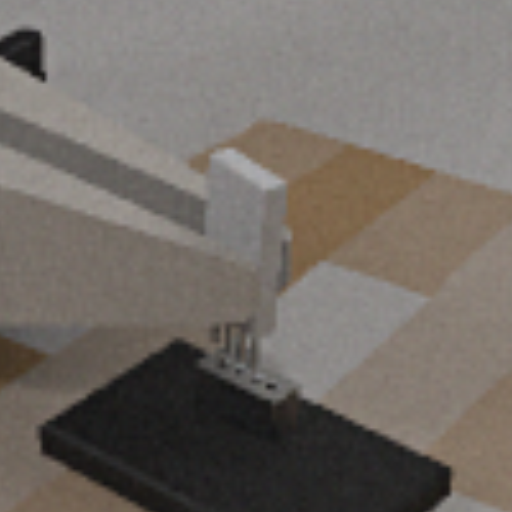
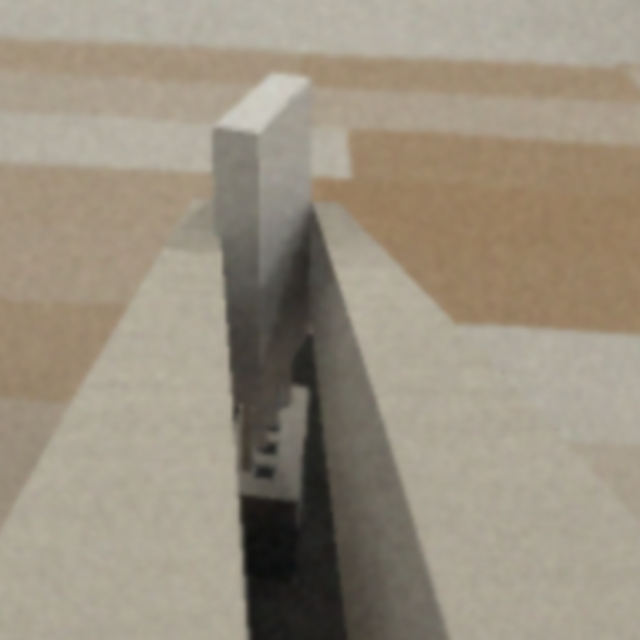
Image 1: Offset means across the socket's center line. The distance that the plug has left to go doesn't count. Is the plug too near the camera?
No

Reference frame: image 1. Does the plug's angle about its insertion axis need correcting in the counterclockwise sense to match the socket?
Yes.

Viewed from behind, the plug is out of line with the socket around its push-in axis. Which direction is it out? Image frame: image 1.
Clockwise

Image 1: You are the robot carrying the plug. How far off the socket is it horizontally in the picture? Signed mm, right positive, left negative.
-2 mm

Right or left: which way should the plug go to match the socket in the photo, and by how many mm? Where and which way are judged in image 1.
Right, 2 mm

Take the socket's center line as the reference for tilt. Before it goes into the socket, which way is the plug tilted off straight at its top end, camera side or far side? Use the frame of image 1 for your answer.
Far side

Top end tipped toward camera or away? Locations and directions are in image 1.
away

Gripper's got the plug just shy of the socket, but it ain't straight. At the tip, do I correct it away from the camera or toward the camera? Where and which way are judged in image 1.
Away

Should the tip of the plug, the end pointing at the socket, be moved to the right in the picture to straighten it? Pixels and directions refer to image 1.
Yes

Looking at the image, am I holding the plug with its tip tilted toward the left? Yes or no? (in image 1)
Yes

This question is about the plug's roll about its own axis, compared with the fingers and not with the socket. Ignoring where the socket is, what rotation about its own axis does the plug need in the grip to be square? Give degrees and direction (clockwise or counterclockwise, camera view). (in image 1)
25° counterclockwise

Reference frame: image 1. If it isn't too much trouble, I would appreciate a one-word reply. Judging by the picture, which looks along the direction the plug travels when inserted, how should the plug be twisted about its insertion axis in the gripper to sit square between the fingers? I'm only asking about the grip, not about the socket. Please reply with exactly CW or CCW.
CCW
